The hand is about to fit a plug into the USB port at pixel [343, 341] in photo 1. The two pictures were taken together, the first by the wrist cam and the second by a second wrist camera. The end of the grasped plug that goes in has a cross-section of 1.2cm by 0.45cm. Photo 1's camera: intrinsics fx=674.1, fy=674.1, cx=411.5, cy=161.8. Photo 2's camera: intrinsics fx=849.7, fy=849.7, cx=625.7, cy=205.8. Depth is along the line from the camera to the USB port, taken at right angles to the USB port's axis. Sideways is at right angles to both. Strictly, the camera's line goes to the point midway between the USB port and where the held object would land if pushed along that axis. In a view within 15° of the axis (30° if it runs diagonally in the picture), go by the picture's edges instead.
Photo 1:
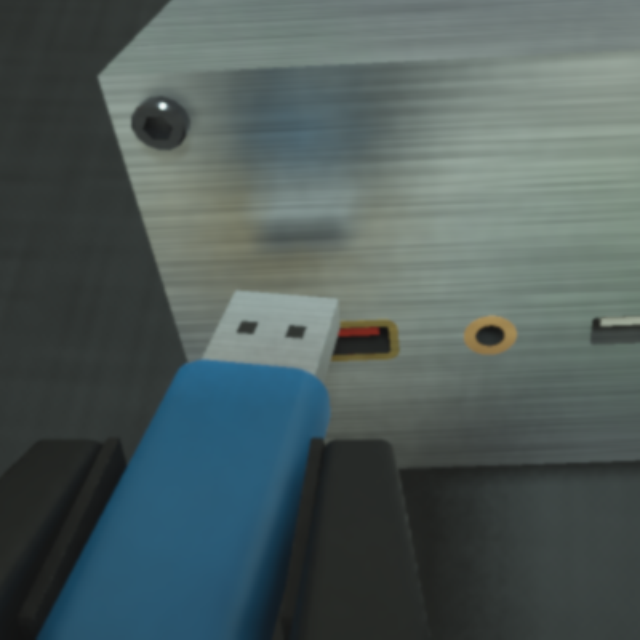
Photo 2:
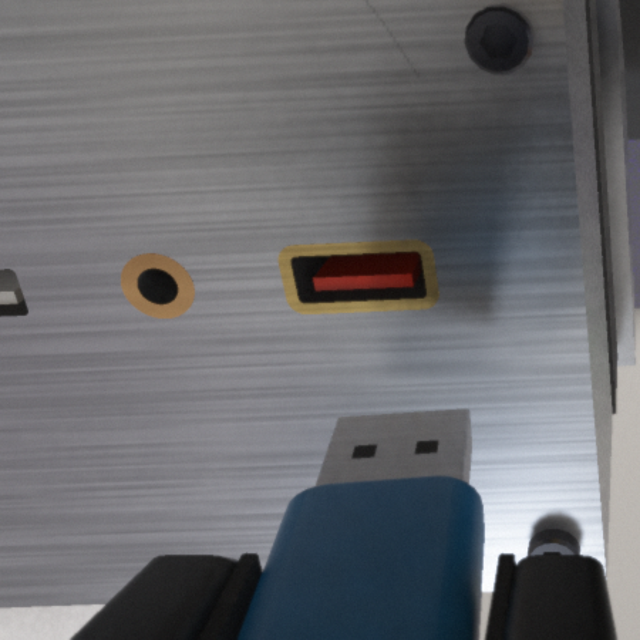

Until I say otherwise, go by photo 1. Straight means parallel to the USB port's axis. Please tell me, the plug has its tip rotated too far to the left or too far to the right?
Too far to the right.

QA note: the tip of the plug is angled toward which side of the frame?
Right

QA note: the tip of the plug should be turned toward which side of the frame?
Left

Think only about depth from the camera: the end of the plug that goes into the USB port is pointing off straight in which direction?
Toward the camera

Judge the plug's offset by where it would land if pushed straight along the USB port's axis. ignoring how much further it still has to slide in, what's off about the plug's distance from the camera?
it's too close

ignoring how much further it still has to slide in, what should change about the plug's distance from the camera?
make it farther

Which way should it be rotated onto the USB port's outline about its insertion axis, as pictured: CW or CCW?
CCW

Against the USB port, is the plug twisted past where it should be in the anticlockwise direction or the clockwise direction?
clockwise

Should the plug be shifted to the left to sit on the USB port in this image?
No

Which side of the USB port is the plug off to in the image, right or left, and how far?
Left, 7.3 mm
